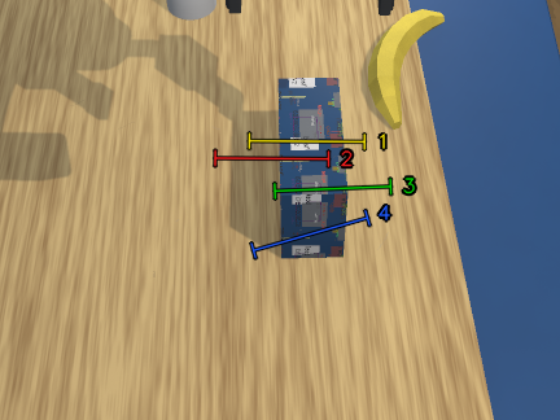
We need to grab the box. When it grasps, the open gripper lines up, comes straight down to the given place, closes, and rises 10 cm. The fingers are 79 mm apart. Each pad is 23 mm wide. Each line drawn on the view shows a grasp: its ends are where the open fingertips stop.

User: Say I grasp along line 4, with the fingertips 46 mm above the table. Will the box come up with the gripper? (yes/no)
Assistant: no
